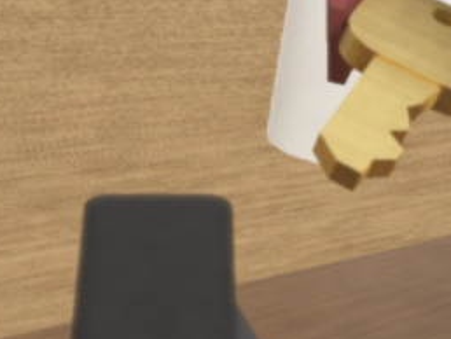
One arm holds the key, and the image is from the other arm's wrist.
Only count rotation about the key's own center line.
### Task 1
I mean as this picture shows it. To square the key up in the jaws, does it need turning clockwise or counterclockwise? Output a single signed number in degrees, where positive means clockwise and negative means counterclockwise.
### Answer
-15

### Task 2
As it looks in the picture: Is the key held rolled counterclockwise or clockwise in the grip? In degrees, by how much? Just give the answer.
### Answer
15 degrees clockwise

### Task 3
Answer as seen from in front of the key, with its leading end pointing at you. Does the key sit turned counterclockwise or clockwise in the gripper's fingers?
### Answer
Clockwise
